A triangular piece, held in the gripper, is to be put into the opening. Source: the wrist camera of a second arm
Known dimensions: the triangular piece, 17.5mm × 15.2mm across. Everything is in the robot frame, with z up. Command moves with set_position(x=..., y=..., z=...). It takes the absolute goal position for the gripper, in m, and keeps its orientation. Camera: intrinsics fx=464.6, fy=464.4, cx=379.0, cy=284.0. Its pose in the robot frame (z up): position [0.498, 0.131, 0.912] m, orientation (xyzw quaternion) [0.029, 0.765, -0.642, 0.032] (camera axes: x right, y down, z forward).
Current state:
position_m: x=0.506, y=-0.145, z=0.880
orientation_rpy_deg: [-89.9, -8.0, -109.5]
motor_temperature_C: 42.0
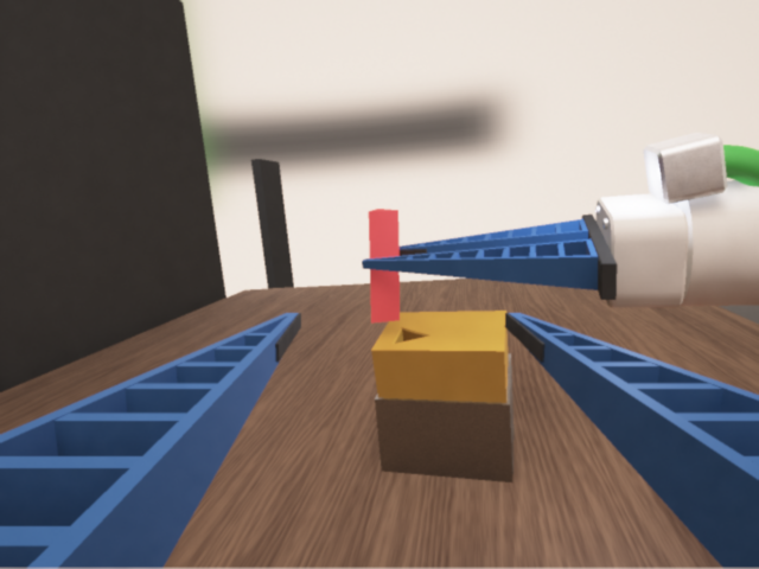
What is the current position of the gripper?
x=0.506, y=-0.145, z=0.880

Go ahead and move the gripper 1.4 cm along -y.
set_position(x=0.506, y=-0.159, z=0.880)
